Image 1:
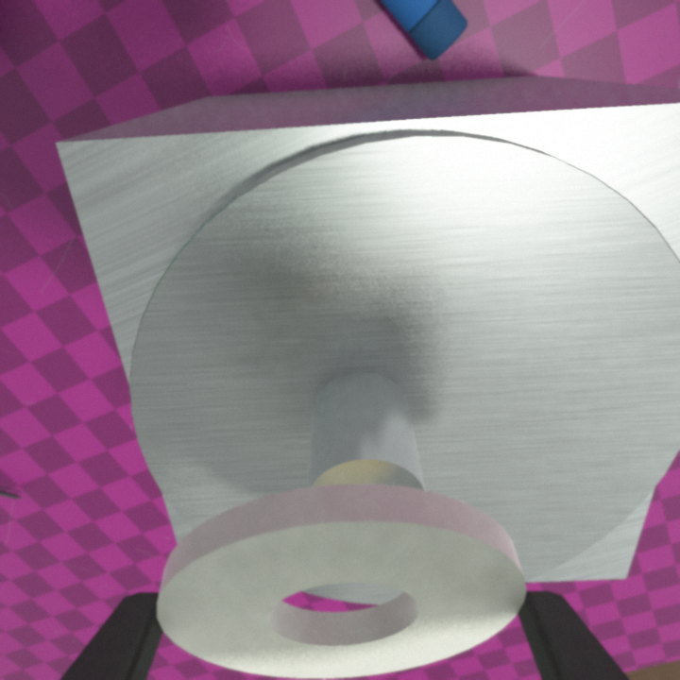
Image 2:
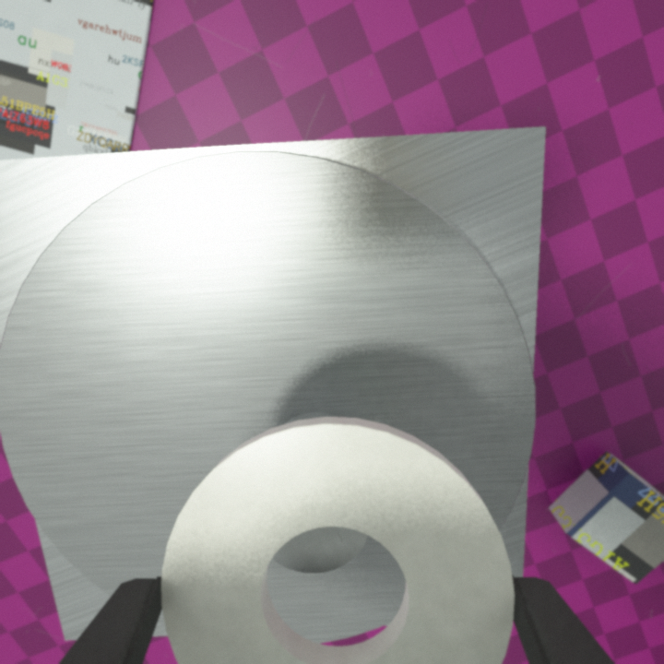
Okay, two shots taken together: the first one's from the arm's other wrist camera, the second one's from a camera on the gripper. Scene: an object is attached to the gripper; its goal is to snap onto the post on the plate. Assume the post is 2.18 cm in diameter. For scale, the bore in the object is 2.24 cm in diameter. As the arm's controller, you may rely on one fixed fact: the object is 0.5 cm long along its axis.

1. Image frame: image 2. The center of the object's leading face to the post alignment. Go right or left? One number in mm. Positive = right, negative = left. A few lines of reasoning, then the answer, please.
Leading end at x=335, y=579, post at x=312, y=525
Gap along the axis ≈ 14.9 mm
Pushed straight on, it lands at x=335, y=521
Its miss has a component of 23.3 px right
Scale that way ≈ 5.26 px/mm
Offset = 23.3 / 5.26 = 4.4 mm
Answer: -4.4
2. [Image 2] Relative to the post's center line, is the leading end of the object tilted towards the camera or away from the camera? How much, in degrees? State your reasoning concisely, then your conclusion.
If it were straight, the object would be seen about 42° from end-on
It's seen about 30° from end-on
Its back end leans 42 - 30 = 12° towards the camera, so its leading end points away from the camera
Answer: away, 12°
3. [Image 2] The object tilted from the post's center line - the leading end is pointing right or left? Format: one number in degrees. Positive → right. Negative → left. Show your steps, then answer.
Leading end at x=335, y=579
10 mm back along its center line: x=332, y=618
If it were straight, that would be at x=336, y=631
The difference has a component of 4.2 px left
At about 7.05 px/mm, that's 4.2 / 7.05 = 0.6 mm
Its back end leans asin(0.6 / 10) = 3° that way, so its leading end points right
Answer: +3
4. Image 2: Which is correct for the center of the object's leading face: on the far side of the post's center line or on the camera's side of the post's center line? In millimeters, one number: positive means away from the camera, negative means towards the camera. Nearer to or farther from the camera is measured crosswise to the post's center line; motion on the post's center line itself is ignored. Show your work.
Image 2: leading end at x=335, y=579, post at x=312, y=525
Image 1: leading end at x=342, y=582, post at x=366, y=505
Let g be the gap along the axis, d the offset away from image 2's camera, and s the offset to the right in image 2
s ≈ 4.4 mm
In image 2 it looks 8.0 mm out along the axis: 0.59 g + 0.8 d - 0.03 s = 8.0
In image 1 it looks 11.2 mm out along the axis: 0.73 g - 0.69 d - 0.07 s = 11.2
Solving: g = 15.0 mm, d = -0.9 mm
Answer: -0.9
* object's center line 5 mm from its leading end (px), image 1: x=343, y=615
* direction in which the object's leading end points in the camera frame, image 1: [-0.05, -0.65, 0.76]
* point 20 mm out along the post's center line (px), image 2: x=306, y=609
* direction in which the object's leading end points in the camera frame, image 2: [0.06, -0.06, 1.00]
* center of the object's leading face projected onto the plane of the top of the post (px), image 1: x=341, y=508
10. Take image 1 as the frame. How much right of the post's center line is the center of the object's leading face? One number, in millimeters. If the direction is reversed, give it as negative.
-4.5
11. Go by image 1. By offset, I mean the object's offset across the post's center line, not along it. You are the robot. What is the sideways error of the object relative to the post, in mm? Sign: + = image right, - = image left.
-4.5 mm
